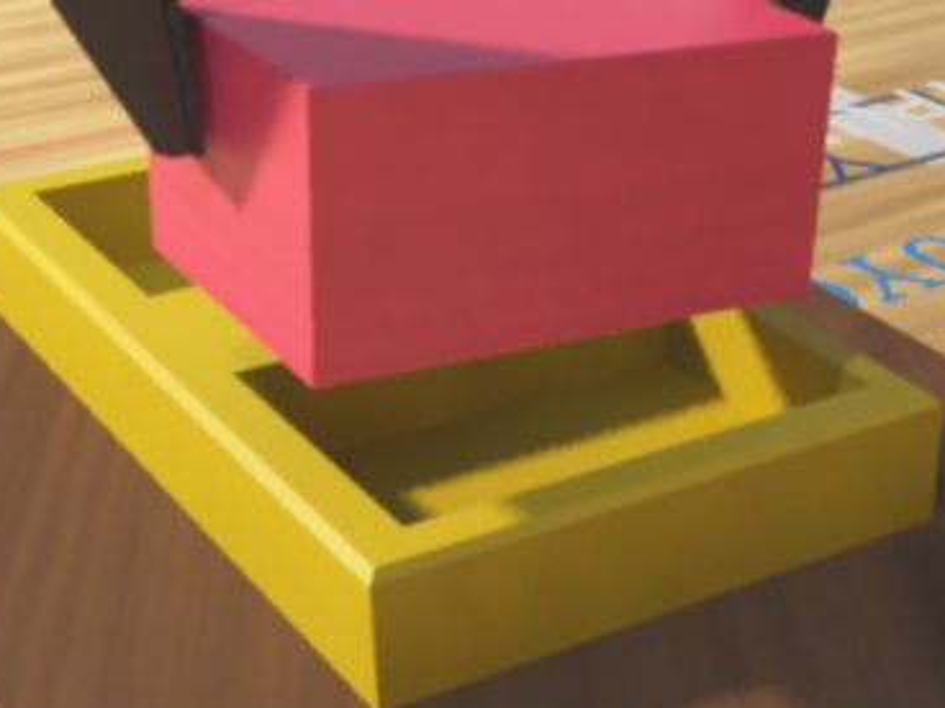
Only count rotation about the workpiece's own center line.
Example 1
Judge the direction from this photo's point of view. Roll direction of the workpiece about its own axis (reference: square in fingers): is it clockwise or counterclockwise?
Counterclockwise
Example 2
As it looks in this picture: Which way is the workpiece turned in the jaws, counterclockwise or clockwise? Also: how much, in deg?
10° counterclockwise
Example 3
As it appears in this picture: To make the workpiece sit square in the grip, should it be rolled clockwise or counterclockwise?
Clockwise
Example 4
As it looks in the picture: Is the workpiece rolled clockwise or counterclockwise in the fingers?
Counterclockwise
